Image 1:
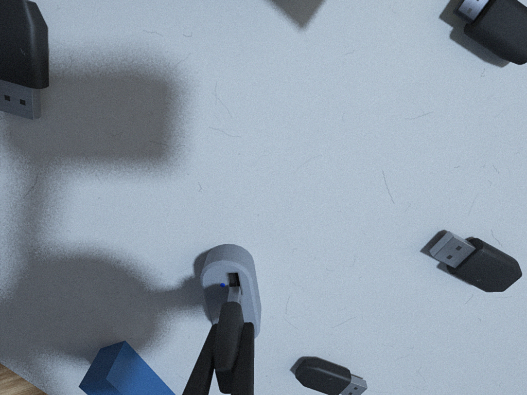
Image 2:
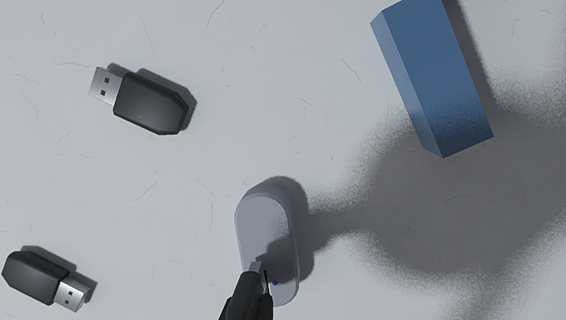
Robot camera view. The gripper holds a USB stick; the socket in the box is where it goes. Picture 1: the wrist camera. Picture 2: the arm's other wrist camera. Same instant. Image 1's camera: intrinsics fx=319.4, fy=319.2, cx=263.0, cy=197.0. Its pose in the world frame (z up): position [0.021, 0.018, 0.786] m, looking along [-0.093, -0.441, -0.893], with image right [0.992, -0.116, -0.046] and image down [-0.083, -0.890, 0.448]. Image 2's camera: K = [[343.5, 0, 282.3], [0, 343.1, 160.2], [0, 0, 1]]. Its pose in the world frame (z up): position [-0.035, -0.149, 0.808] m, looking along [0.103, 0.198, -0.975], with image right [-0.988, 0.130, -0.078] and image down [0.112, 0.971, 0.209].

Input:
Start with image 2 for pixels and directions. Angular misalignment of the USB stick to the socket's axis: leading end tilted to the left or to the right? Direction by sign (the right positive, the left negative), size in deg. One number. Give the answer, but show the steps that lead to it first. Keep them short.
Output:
Leading end at [258, 274]
20 mm back along its center line: [248, 307]
If it were straight, that would be at [250, 305]
The difference has a component of 1.0 px to the left
At about 2.91 px/mm, that's 1.0 / 2.91 = 0.3 mm
Its rear end leans asin(0.3 / 20) = 1° that way, so its leading end points to the right
Final answer: 1

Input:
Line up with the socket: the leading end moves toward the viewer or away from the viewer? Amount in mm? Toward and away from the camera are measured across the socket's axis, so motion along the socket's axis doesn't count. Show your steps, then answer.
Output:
Image 2: leading end at [258, 274], socket at [262, 283]
Image 1: leading end at [236, 297], socket at [234, 284]
Let g be the gap along the axis, d the offset away from image 2's camera, and s the offset to the right in image 2
s ≈ -2.3 mm
In image 2 it looks -3.0 mm out along the axis: 0.54 g + 0.84 d + 0.01 s = -3.0
In image 1 it looks 5.2 mm out along the axis: 0.68 g - 0.74 d - 0.06 s = 5.2
Solving: g = 2.1 mm, d = -4.9 mm
Final answer: away, 4.9 mm

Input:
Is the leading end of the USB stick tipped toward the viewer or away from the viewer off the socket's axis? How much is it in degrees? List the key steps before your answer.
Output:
If it were straight, the USB stick would be seen about 32° from end-on
It's seen about 34° from end-on
Its rear end leans 34 - 32 = 2° away from the viewer, so its leading end points toward the viewer
Final answer: toward, 2 degrees
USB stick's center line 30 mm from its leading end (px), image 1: [228, 359]
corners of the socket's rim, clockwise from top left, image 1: [226, 273], [237, 272], [242, 294], [231, 295]
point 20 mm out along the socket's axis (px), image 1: [227, 321]
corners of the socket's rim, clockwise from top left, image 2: [254, 270], [266, 269], [270, 296], [258, 297]
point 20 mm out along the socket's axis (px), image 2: [254, 315]
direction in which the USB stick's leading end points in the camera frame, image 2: [0.10, -0.24, 0.97]
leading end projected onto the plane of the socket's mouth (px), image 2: [259, 271]
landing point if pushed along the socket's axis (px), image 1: [237, 293]
